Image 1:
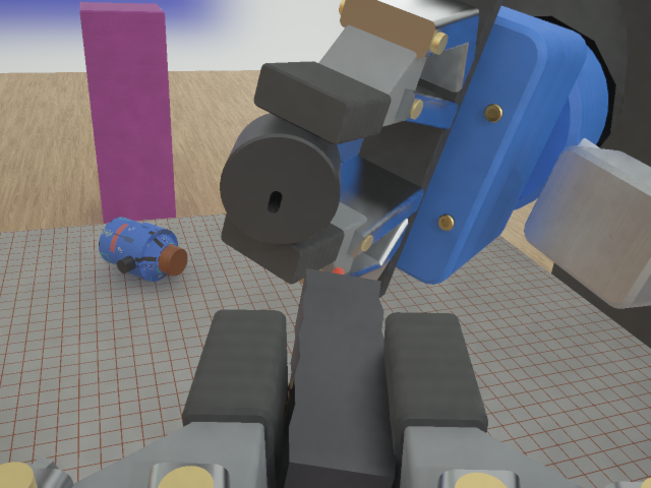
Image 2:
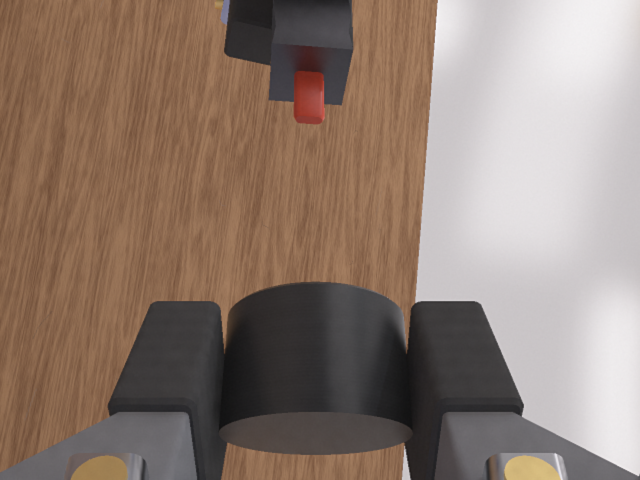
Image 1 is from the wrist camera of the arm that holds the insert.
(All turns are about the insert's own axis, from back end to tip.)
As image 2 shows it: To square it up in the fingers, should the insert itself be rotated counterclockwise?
No
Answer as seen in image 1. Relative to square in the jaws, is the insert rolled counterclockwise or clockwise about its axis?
Clockwise
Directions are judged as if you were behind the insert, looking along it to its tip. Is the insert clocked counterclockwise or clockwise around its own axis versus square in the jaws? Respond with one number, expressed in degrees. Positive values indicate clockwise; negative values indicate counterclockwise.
10
